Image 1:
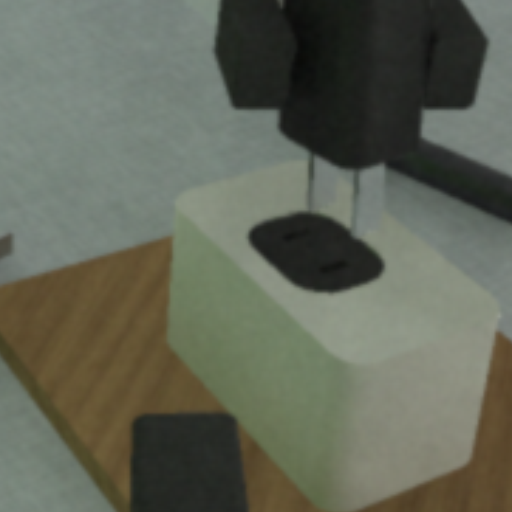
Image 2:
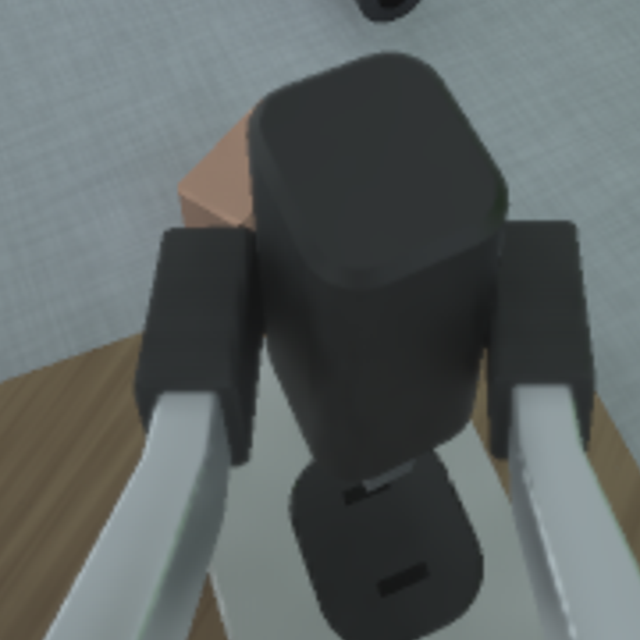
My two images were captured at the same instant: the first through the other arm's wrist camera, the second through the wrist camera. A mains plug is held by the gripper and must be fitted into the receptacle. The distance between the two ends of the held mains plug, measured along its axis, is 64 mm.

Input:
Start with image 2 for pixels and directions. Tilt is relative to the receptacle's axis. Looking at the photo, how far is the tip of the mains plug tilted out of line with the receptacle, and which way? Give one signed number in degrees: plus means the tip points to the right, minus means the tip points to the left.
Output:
-2°

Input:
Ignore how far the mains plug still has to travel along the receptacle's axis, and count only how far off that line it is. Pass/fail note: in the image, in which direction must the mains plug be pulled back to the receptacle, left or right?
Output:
Right

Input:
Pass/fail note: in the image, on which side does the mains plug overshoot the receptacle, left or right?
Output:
Left

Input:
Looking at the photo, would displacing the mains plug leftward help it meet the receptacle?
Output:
No

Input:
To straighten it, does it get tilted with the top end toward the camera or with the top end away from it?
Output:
Top away

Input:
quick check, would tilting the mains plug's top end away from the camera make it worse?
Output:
no

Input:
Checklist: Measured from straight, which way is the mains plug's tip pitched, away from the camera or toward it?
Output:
The tip is pitched 5° away from the camera.

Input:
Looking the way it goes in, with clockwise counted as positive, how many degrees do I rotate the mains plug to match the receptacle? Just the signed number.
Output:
+4

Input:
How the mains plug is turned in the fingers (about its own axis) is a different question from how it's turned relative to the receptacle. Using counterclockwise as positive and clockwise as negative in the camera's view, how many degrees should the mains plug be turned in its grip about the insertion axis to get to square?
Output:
-26°

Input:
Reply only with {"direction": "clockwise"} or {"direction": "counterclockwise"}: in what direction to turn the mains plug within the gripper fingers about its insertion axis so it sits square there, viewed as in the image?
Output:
{"direction": "clockwise"}

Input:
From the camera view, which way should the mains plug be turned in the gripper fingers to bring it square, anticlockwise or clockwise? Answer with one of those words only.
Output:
clockwise

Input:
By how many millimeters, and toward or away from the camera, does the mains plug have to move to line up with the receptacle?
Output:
8 mm toward the camera.

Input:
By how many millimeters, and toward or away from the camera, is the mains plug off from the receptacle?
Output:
8 mm away from the camera.
